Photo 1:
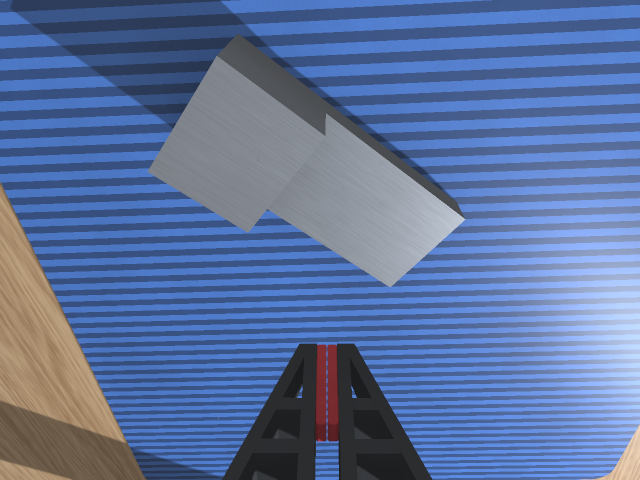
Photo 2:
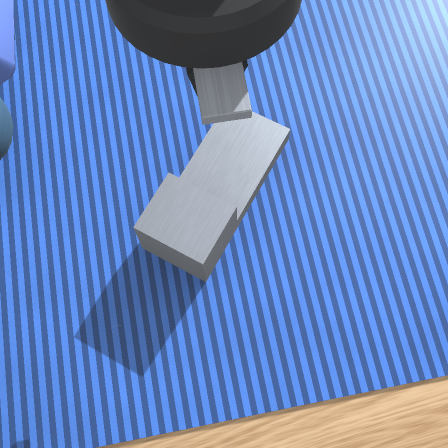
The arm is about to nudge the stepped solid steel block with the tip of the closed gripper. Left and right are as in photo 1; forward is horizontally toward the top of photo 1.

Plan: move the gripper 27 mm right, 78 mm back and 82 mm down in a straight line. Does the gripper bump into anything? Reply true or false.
false
